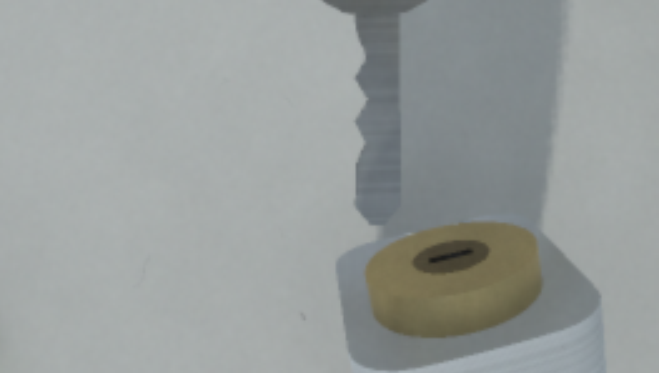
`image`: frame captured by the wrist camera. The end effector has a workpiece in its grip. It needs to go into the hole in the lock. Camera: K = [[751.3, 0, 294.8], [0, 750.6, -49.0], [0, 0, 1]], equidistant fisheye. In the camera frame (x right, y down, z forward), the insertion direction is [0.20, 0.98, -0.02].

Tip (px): (376, 223)
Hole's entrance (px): (450, 256)
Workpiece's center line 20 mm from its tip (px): (376, 102)
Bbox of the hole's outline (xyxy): [427, 248, 474, 264]
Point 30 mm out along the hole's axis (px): (421, 89)
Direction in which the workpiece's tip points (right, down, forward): [0.01, 0.99, -0.12]
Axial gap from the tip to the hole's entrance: 10.1 mm
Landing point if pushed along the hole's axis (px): (387, 278)
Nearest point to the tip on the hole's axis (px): (442, 202)

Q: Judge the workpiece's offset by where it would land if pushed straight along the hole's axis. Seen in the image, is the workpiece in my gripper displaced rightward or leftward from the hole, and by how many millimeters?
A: Leftward, 11.1 mm

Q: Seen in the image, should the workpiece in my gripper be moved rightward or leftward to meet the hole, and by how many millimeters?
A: Rightward, 11.1 mm

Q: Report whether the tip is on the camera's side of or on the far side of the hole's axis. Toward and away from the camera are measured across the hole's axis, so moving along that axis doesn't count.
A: Camera's side

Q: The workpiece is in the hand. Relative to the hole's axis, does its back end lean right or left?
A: Right

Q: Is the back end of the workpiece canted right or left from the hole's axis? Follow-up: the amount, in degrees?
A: 10 degrees right

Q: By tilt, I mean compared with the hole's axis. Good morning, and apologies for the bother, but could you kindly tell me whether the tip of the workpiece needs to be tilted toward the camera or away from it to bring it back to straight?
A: Away

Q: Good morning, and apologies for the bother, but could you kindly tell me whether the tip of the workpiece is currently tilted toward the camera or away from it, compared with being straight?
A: Toward
